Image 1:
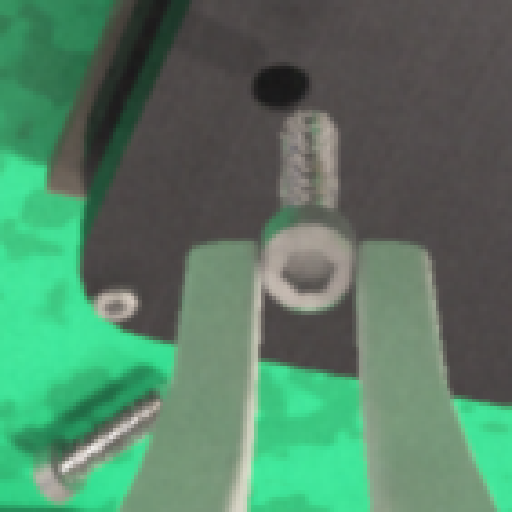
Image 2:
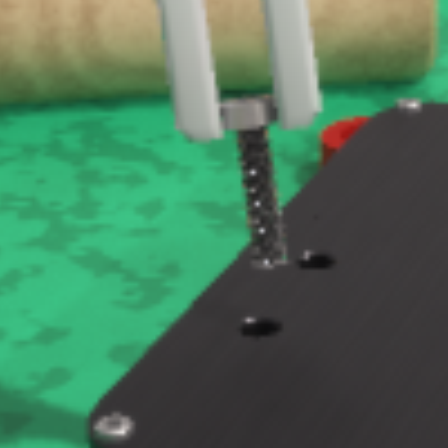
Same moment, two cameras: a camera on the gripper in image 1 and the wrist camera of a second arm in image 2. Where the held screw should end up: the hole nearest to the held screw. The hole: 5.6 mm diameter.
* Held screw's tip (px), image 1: [308, 132]
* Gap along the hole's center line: 8 mm
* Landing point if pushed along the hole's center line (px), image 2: [273, 319]
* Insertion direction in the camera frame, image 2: [0.00, 0.93, 0.37]
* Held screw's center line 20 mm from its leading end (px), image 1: [308, 251]
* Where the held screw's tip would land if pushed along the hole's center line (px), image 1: [300, 72]
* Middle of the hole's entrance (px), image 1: [280, 89]
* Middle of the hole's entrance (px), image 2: [259, 326]

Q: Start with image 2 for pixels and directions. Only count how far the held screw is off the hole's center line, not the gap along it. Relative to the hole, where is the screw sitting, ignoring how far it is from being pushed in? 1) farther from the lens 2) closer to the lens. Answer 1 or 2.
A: 1

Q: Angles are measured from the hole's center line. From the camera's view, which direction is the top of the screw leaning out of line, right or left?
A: Left

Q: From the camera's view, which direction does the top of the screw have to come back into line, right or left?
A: Right
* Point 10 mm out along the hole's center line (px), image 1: [288, 161]

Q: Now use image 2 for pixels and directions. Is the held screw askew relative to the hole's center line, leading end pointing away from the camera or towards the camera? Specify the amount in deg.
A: Towards, 15°

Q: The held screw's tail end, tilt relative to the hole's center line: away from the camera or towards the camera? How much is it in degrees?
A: Away, 15°
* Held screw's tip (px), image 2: [270, 264]

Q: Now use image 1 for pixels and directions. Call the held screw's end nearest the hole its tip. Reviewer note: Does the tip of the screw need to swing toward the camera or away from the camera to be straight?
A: The tip needs to swing 16° toward the camera.

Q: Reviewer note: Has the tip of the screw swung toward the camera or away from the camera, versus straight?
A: The tip has swung 16° away from the camera.
